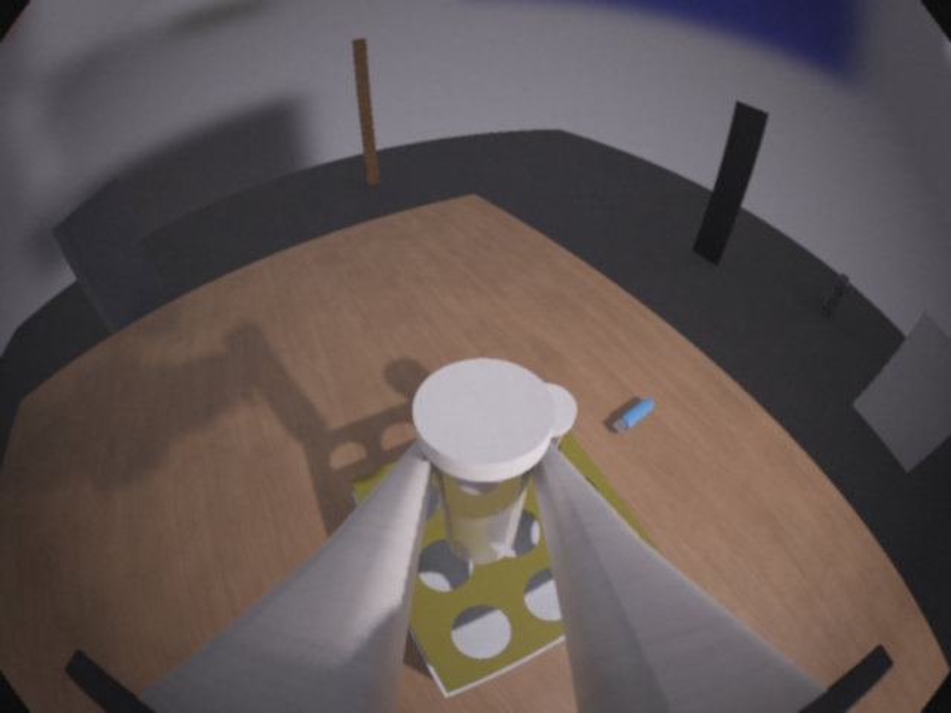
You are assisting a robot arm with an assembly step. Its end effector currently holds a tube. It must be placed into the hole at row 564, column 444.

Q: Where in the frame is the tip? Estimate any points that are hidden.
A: [480, 533]
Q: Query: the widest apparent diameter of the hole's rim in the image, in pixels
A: 56 px
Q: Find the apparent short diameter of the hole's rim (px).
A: 52 px
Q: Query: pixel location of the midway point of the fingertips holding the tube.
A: [482, 451]
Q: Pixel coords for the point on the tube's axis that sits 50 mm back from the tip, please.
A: [482, 461]
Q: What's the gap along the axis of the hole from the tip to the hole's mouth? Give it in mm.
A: Hard to tell from nearly end-on: probably 47 to 68 mm. A side view would settle it.
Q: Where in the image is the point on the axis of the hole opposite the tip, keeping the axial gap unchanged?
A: [433, 539]
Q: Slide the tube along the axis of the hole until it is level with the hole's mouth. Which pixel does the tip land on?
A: [478, 559]
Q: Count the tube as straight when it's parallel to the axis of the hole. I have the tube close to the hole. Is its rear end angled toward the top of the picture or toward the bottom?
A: Top
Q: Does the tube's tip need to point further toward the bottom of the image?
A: No
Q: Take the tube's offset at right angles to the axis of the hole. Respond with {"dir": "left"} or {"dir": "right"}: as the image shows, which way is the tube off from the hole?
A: {"dir": "right"}
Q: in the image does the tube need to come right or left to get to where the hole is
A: left
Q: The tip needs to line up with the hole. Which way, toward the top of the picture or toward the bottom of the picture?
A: Down
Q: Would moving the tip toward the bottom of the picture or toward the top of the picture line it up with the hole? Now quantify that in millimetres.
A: Down, 2.9 mm
